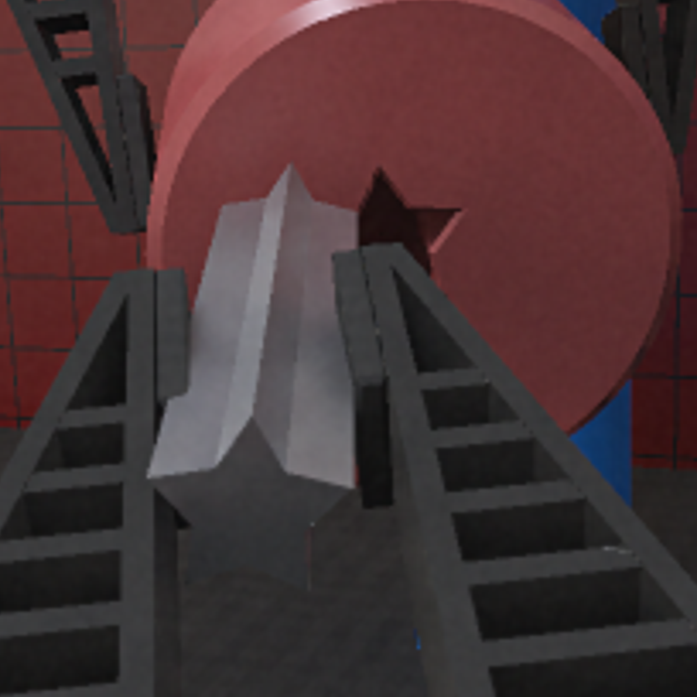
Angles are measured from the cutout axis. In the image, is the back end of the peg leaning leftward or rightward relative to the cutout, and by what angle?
Leftward, 4°
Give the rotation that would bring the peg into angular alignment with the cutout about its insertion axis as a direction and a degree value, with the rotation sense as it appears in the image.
anticlockwise 10 deg
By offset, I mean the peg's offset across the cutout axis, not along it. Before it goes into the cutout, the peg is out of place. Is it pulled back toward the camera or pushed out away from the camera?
Pulled back
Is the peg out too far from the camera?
No
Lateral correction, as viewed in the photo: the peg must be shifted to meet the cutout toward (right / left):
Right
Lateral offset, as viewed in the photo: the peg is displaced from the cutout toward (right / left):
Left
